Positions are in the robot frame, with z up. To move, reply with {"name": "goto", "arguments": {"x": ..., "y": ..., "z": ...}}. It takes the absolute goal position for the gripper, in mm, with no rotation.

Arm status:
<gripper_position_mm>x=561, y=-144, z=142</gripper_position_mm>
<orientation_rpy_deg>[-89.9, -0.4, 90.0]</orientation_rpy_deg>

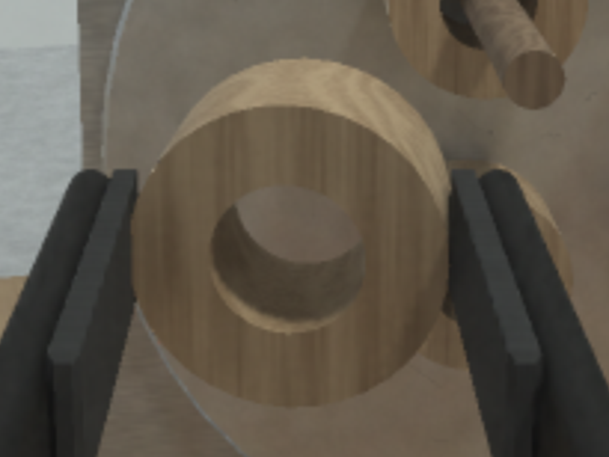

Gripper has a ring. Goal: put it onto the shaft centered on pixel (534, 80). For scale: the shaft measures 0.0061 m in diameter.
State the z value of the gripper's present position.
142 mm
